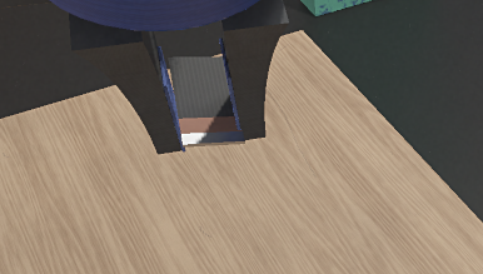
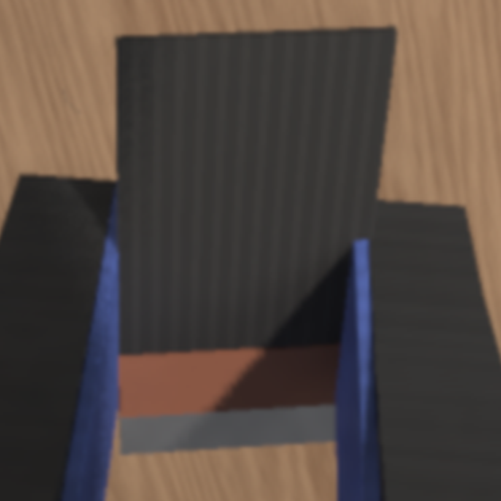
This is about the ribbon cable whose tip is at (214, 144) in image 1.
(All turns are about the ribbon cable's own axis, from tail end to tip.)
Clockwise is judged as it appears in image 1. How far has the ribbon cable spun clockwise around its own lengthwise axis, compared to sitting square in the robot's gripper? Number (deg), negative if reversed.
9
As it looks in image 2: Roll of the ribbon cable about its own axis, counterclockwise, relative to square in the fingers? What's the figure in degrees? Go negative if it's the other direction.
9
